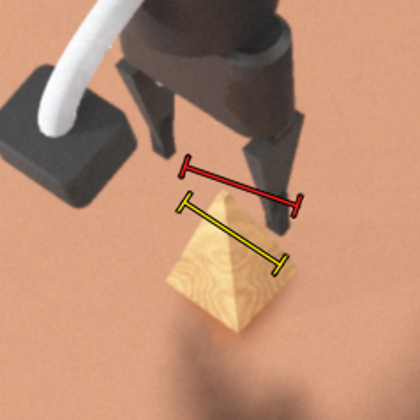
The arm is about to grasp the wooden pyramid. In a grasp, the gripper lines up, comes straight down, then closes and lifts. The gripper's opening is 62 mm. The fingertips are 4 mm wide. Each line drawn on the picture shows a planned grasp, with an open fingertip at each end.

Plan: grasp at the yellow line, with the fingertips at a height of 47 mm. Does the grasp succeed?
Yes.
